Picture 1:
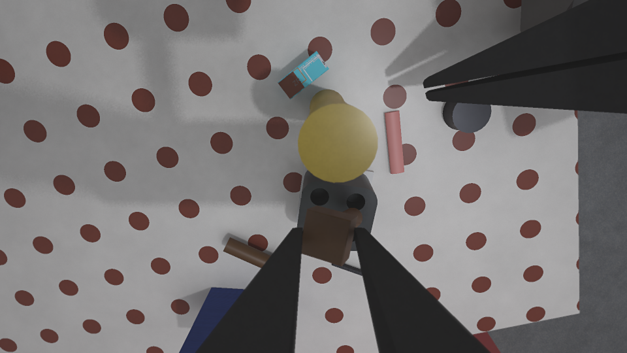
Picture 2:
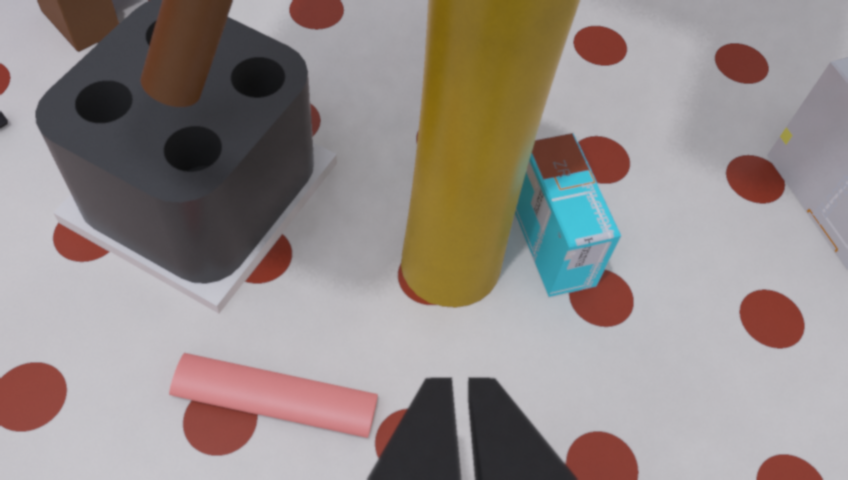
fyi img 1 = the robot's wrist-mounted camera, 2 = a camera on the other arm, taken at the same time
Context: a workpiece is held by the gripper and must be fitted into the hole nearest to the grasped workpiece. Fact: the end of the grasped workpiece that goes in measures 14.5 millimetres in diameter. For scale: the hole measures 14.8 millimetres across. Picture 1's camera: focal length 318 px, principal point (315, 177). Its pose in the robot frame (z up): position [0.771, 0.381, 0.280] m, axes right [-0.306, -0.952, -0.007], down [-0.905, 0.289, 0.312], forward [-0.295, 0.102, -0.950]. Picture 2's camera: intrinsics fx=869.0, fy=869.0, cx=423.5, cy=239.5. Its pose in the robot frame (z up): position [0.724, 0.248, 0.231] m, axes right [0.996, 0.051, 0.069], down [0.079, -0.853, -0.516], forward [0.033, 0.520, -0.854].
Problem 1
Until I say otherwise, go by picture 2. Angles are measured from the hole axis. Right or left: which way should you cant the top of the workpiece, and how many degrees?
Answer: Left, 24 degrees

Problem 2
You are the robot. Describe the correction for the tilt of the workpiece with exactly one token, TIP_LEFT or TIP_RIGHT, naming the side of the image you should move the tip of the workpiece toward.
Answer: TIP_RIGHT

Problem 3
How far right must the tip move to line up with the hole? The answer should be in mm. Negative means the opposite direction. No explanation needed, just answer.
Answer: 1

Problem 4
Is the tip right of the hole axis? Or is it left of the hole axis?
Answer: Left

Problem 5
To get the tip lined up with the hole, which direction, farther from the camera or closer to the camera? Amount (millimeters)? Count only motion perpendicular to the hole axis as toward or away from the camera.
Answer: 6 mm closer

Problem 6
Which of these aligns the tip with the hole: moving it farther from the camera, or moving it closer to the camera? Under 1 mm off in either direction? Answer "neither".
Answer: Closer

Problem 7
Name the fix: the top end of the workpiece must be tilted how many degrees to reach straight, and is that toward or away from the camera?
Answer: 5 degrees toward the camera
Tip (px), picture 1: (352, 217)
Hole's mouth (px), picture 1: (355, 202)
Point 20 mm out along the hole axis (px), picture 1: (359, 212)
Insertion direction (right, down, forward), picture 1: [0.01, -0.31, 0.95]
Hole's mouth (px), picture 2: (192, 148)
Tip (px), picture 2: (171, 86)
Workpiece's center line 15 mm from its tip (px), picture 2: (186, 37)
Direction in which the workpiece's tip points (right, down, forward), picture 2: [-0.42, 0.64, 0.64]
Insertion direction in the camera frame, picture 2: [-0.07, 0.52, 0.85]
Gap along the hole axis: 17 mm
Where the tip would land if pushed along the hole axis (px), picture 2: (183, 131)
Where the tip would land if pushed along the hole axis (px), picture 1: (350, 208)

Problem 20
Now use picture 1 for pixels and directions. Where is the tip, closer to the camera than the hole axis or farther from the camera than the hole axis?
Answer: Farther

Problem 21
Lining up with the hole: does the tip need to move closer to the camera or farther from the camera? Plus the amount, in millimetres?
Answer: 4 mm closer
